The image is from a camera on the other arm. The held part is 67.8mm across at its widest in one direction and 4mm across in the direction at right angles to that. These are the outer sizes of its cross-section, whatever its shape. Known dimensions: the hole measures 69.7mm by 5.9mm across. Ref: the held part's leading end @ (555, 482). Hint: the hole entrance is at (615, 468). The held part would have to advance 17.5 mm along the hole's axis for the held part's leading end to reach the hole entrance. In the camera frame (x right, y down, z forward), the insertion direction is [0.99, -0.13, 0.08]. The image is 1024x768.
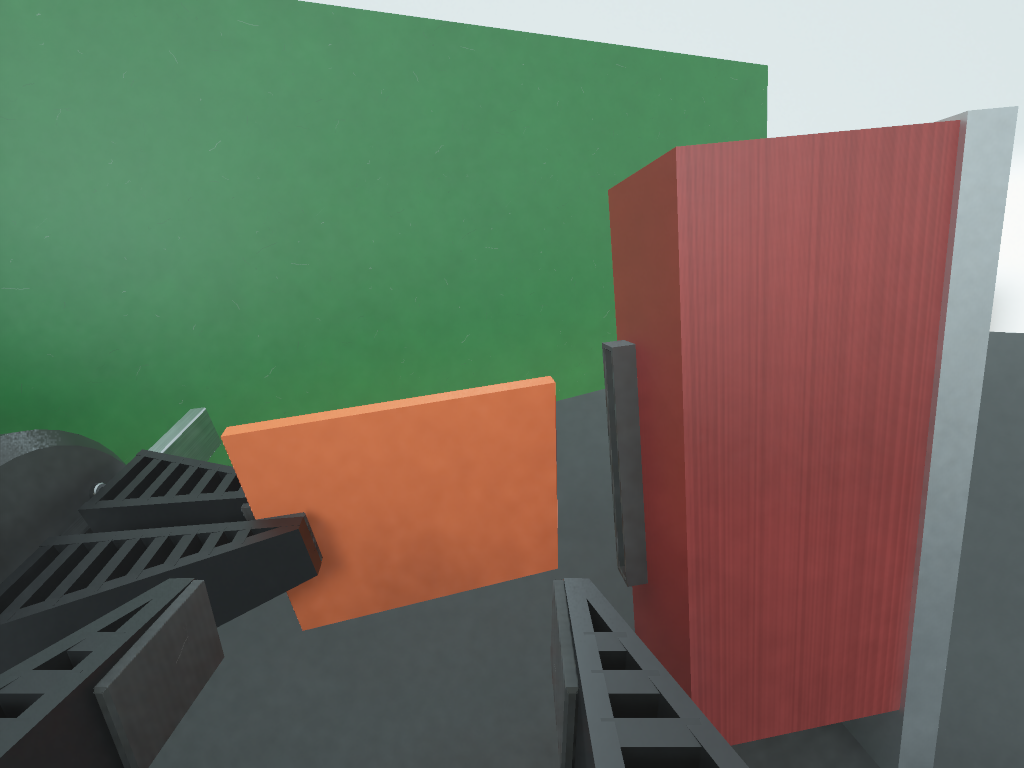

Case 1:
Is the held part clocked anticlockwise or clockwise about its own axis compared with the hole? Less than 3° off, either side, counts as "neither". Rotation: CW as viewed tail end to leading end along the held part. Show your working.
Across its leading end, its midline runs from (553, 379) to (556, 563)
Matched to the hole, that would run from (544, 369) to (564, 582)
So it's rolled about 14° clockwise
=> clockwise
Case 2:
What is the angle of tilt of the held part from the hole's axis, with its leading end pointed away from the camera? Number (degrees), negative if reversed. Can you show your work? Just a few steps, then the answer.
Leading end at (555, 482)
50 mm back along its center line: (379, 518)
If it were straight, that would be at (382, 509)
The difference has a component of 4.4 px nearer to the camera
At about 0.91 px/mm, that's 4.4 / 0.91 = 4.8 mm
Its tail end leans asin(4.8 / 50) = 6° that way, so its leading end points further from the camera
=> +6
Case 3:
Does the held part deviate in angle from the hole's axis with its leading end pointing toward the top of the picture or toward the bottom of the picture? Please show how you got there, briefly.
Leading end at (555, 482)
50 mm back along its center line: (379, 518)
If it were straight, that would be at (382, 509)
The difference has a component of 8.4 px toward the bottom of the picture
At about 3.73 px/mm, that's 8.4 / 3.73 = 2.3 mm
Its tail end leans asin(2.3 / 50) = 3° that way, so its leading end points toward the top of the picture
=> up
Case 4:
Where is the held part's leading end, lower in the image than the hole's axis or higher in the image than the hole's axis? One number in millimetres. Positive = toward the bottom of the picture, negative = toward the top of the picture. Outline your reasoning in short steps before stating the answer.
Leading end at (555, 482), hole at (615, 468)
Gap along the axis ≈ 17.5 mm
Pushed straight in, it lands at (612, 473)
Its miss has a component of 4.1 px toward the bottom of the picture
Scale that way ≈ 3.52 px/mm
Offset = 4.1 / 3.52 = 1.2 mm
=> +1.2
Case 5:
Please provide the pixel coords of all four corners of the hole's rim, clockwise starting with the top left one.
(603, 348), (610, 352), (625, 579), (618, 566)
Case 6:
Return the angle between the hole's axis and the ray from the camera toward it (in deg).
74
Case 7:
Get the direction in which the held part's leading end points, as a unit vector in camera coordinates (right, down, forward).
[0.97, -0.15, 0.19]
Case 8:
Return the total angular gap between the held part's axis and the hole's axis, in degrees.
6
